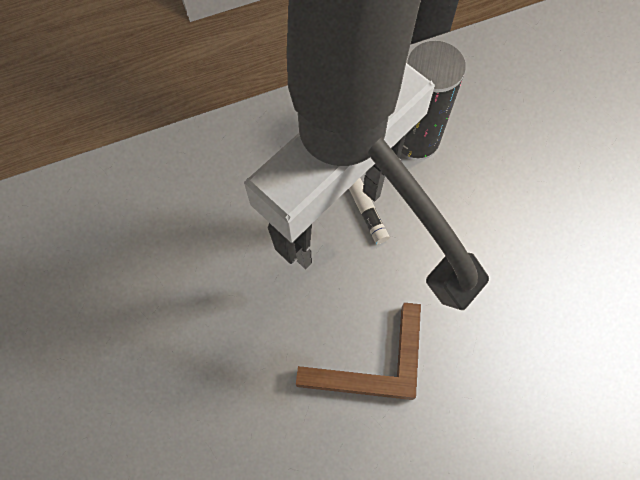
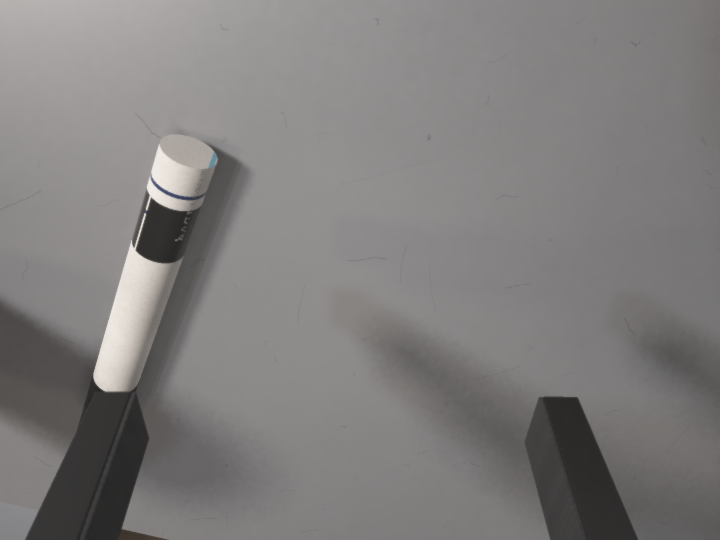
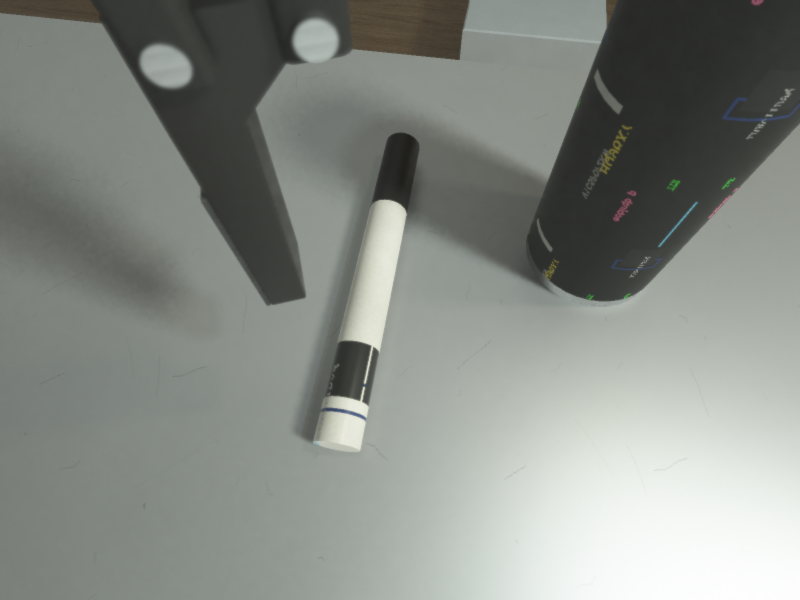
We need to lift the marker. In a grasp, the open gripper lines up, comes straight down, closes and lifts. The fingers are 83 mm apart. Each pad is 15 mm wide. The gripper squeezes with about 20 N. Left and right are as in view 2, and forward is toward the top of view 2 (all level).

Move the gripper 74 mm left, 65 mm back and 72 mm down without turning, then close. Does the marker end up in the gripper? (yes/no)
yes
